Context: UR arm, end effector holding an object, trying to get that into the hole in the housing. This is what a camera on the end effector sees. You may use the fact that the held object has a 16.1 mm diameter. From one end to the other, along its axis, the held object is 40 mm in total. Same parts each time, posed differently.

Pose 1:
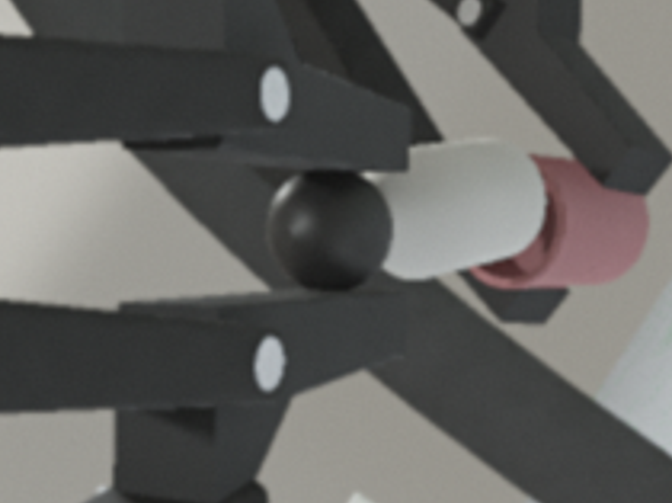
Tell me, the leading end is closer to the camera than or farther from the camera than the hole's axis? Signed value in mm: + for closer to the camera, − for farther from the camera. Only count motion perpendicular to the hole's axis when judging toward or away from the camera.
3.4
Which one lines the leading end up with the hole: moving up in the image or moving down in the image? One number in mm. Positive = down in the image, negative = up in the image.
3.0
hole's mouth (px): [505, 219]
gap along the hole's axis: 7.9 mm

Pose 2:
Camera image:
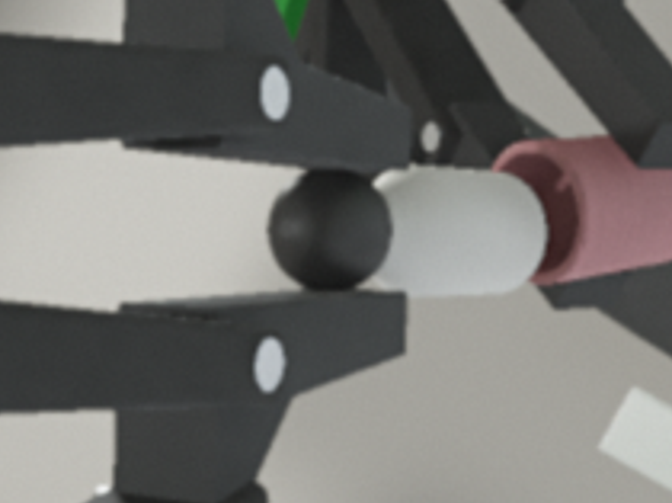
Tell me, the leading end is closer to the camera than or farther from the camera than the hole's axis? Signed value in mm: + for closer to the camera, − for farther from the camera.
-3.5
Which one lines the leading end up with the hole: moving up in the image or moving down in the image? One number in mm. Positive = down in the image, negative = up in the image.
-1.9
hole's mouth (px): [532, 213]
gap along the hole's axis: 3.8 mm

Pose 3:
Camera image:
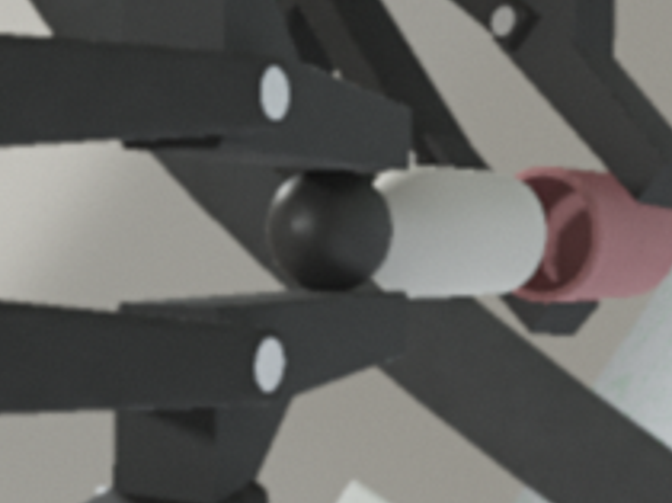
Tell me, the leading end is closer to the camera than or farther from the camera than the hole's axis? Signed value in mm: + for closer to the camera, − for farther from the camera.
0.0
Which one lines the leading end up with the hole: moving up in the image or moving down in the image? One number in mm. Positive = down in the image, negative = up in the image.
0.0
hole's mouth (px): [540, 233]
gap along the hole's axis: 11.2 mm

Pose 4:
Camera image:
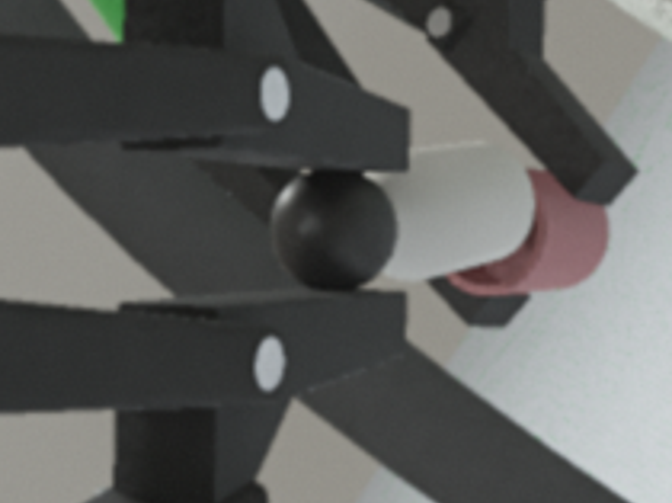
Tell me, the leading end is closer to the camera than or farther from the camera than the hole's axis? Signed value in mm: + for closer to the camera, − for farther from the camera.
5.4
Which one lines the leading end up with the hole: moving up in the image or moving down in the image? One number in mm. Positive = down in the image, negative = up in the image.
3.9
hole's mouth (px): [484, 229]
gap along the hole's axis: 11.8 mm

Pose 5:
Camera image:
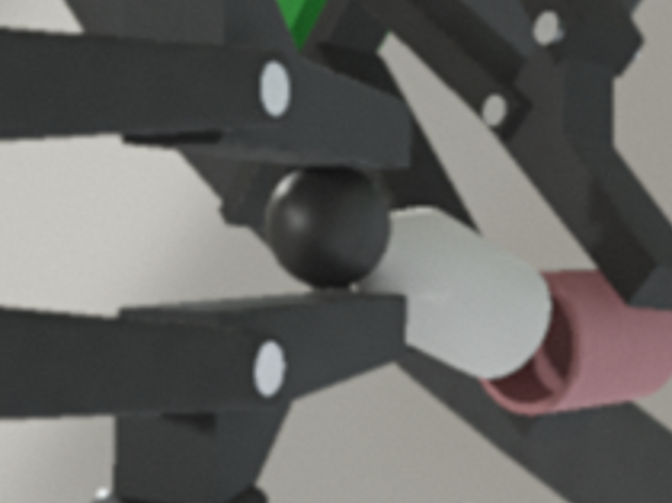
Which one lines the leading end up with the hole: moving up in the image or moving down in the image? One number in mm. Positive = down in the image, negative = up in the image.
3.2
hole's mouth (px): [522, 342]
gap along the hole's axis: 4.6 mm

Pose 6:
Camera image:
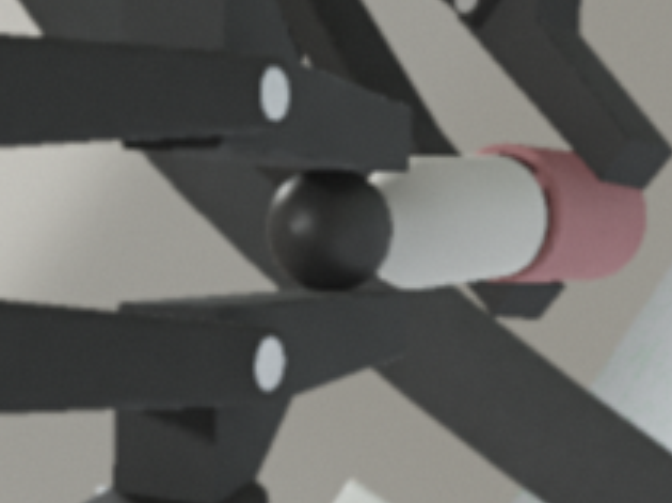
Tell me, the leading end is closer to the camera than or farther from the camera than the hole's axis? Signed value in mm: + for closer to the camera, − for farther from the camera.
2.0
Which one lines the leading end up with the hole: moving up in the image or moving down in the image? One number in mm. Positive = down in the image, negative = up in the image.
-0.4
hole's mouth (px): [500, 212]
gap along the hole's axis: 4.0 mm
